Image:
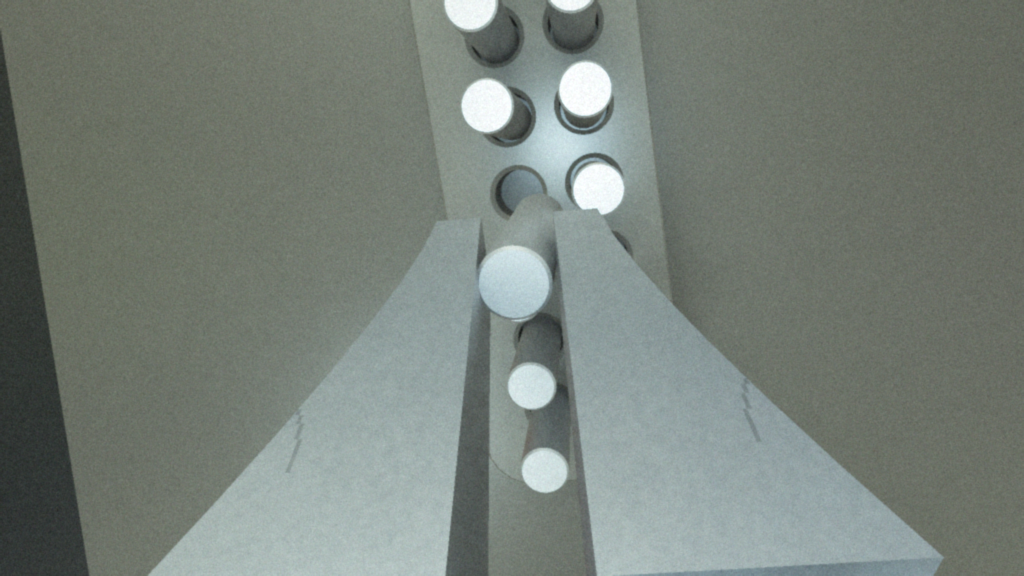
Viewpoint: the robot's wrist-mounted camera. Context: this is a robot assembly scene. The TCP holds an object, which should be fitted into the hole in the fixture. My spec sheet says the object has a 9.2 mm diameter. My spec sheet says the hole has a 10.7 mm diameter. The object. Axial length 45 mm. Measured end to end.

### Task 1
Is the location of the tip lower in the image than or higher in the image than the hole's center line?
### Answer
Lower

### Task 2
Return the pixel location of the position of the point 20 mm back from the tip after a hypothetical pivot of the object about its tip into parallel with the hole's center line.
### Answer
(531, 230)

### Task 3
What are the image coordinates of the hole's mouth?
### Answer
(518, 194)

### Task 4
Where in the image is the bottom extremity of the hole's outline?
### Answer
(518, 218)

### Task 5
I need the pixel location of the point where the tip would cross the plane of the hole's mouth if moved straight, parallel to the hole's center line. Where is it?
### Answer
(546, 207)

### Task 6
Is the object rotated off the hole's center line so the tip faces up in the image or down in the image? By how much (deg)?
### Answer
5° up

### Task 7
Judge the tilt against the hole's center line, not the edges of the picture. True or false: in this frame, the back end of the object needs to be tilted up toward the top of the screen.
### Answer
True

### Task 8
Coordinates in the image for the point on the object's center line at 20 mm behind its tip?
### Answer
(530, 241)

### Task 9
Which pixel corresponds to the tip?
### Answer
(539, 218)

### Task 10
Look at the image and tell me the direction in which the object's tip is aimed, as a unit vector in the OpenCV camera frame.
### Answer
[0.11, -0.27, 0.96]
